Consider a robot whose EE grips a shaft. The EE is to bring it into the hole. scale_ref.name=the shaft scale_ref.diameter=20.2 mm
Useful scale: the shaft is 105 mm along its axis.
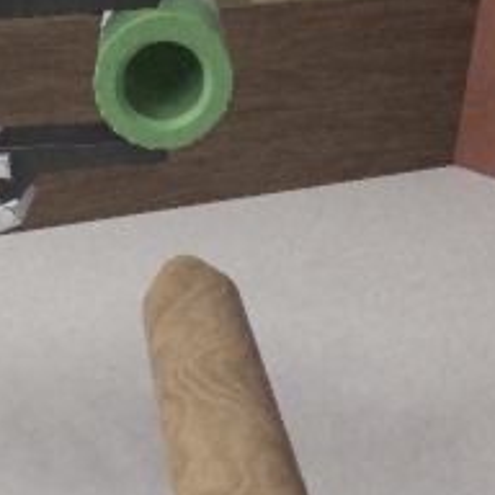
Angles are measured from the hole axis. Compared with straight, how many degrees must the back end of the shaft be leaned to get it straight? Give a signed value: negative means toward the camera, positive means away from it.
-2°
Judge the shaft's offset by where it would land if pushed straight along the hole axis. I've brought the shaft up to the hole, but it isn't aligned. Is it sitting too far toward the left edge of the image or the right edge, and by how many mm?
The right edge, 1.7 mm
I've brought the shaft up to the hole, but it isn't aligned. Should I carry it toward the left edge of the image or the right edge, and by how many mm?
The left edge, 1.7 mm
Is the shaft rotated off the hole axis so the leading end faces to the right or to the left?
left
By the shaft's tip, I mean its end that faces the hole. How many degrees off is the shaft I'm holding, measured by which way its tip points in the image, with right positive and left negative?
-6°
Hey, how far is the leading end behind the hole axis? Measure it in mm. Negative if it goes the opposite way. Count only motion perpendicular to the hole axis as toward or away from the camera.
22.9
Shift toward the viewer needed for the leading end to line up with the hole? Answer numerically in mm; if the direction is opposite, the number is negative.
22.9
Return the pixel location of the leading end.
(183, 275)
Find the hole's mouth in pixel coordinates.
(163, 84)
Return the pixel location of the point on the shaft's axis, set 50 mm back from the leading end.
(223, 434)
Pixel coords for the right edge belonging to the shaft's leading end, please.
(208, 272)
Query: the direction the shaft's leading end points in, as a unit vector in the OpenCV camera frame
[-0.01, -0.58, 0.82]
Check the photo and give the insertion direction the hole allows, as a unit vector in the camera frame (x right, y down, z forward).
[0.09, -0.56, 0.82]
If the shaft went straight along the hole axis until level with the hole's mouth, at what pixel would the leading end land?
(175, 166)
